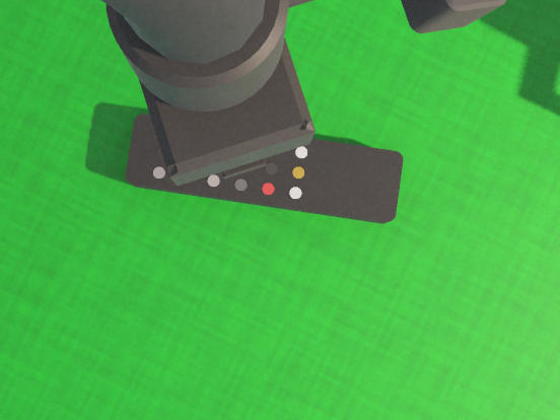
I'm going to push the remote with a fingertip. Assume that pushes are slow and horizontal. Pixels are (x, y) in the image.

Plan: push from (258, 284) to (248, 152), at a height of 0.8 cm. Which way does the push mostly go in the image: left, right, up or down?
up

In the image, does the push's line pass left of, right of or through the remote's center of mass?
Left of it

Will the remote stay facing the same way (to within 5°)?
No.
